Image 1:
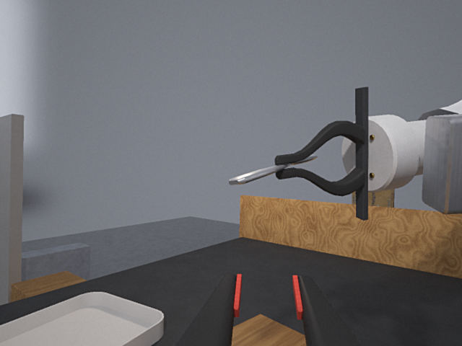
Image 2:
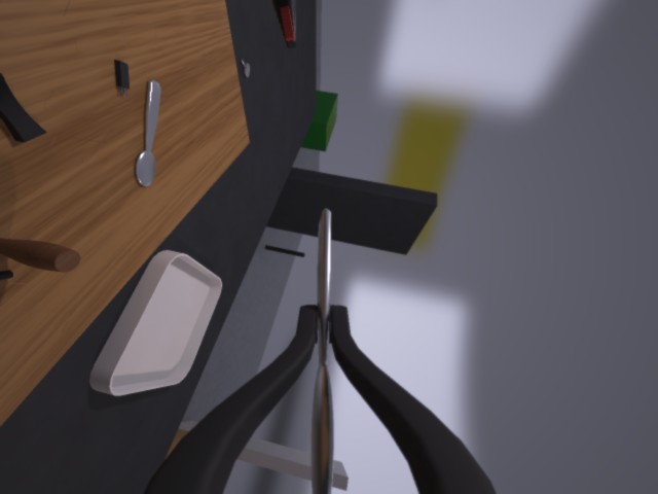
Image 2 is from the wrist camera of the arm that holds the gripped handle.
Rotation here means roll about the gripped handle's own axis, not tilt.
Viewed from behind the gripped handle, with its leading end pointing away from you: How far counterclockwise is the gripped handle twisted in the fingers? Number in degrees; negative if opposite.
-9.7

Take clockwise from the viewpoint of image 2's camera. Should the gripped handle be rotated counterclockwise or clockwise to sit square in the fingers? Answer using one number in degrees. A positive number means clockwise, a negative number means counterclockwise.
-9.7

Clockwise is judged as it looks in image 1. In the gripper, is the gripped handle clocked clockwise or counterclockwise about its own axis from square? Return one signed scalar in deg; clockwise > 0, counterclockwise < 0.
-9.7

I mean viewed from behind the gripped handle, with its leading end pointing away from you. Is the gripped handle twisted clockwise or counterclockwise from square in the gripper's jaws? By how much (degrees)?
9.7° clockwise
